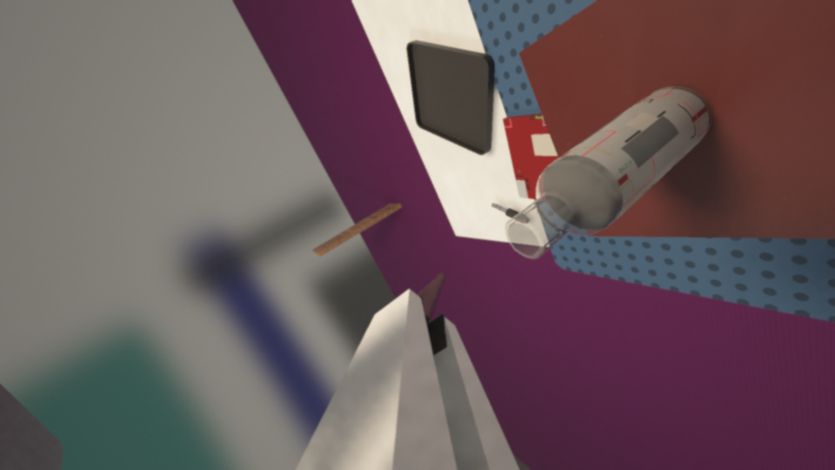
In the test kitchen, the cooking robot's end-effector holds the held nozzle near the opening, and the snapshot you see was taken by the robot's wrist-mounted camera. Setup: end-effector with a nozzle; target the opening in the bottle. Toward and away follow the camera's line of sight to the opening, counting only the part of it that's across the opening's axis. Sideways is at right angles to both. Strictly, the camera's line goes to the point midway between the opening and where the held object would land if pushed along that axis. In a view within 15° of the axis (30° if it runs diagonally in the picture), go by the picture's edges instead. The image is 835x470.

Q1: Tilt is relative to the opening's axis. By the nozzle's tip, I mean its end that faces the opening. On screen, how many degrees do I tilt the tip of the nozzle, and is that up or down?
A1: 19°, down
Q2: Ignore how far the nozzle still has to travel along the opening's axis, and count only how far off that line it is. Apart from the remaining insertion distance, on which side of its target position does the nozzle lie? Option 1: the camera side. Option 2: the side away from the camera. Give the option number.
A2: 2
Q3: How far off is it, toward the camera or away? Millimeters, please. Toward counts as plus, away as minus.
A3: -16.6 mm
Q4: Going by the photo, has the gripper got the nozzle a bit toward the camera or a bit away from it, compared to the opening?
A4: A bit away from the camera, 16.6 mm.
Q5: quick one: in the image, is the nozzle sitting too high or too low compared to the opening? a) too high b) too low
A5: a
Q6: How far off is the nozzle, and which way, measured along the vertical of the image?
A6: 7.7 mm toward the top
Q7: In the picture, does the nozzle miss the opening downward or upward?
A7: It misses upward in the picture.
